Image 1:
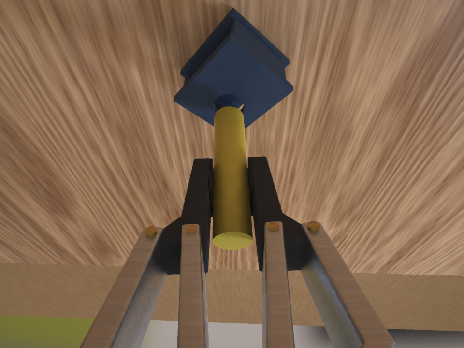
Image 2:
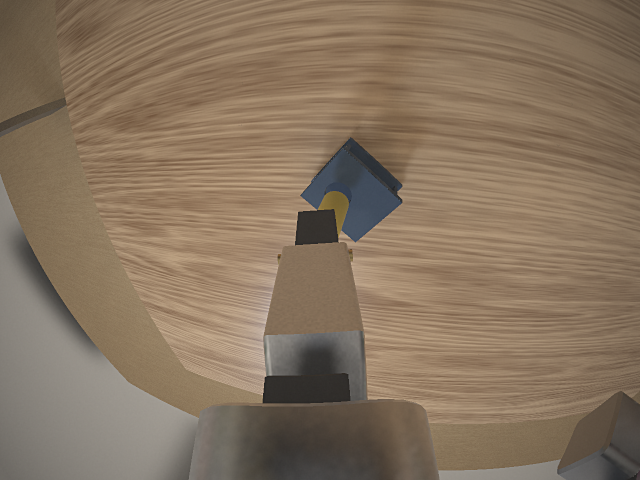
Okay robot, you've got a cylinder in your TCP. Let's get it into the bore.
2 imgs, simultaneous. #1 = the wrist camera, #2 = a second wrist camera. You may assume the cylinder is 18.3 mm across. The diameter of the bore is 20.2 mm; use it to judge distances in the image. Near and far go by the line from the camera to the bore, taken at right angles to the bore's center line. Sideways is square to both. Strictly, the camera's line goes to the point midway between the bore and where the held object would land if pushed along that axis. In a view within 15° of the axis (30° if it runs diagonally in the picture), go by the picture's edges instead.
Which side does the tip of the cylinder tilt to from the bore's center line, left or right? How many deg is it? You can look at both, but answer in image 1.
left, 3.6°
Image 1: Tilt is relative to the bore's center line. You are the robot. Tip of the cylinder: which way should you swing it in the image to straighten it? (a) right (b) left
a
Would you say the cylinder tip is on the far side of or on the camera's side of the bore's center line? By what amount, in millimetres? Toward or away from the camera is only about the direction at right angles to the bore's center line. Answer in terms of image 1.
camera's side, 0.7 mm
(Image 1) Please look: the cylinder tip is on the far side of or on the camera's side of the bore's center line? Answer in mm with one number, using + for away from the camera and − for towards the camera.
-0.7
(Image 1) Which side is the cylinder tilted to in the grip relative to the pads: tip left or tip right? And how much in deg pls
0.0°
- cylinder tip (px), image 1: [228, 118]
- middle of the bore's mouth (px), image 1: [228, 107]
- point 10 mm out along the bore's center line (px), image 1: [228, 117]
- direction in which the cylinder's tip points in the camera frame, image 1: [-0.03, -0.79, 0.62]
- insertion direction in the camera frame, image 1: [0.04, -0.79, 0.61]
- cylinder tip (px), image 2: [335, 202]
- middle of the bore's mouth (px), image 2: [337, 195]
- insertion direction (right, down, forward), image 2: [0.25, -0.54, 0.80]
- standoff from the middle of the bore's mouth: 11.2 mm
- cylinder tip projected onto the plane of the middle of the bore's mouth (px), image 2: [338, 196]
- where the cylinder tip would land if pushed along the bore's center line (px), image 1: [229, 106]
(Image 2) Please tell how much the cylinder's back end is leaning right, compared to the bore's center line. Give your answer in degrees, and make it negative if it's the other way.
1.6
